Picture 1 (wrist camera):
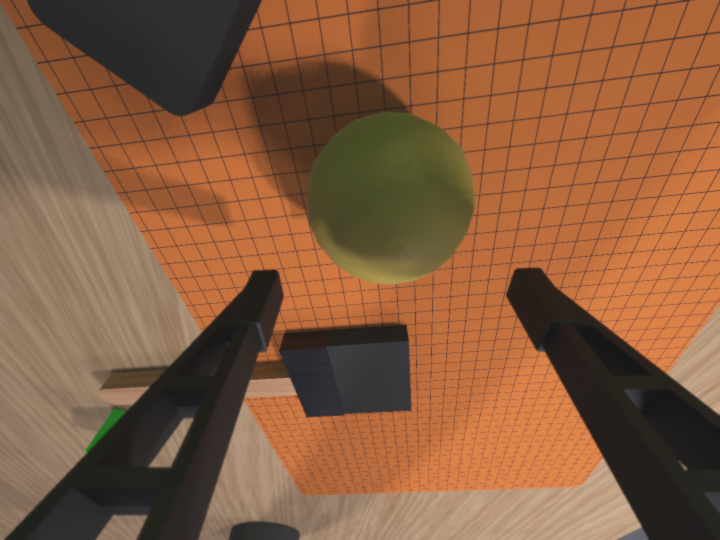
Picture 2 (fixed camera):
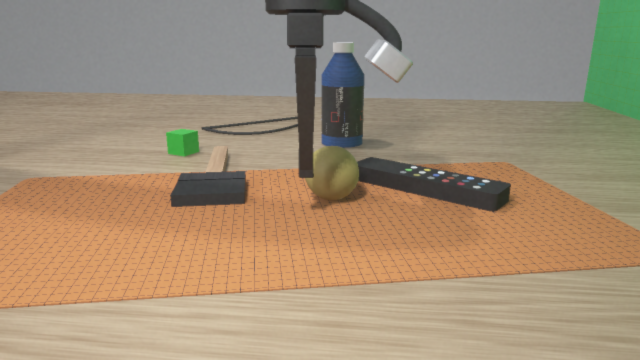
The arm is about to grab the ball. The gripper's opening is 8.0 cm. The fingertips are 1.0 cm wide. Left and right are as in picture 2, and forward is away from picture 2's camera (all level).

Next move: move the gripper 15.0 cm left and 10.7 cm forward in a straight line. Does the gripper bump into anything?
No
